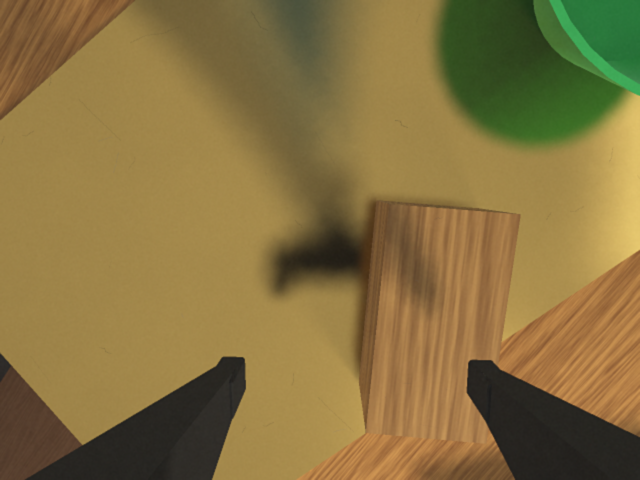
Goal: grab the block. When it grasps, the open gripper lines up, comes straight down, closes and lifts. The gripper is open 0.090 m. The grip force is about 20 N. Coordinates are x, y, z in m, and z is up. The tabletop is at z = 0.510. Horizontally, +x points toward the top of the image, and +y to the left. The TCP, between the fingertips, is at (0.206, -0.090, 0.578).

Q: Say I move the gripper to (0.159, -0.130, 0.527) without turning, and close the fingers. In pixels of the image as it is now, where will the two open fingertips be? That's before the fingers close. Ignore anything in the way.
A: (339, 411) and (503, 413)

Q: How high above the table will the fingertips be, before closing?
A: 0.017 m

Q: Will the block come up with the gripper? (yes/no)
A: yes

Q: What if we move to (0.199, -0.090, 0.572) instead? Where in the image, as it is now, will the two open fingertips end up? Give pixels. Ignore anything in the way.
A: (249, 383) and (461, 386)

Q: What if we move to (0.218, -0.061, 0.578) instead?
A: (174, 346) and (395, 349)

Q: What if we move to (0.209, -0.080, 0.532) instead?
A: (247, 327) and (418, 329)

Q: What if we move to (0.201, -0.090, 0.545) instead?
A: (260, 352) and (443, 355)
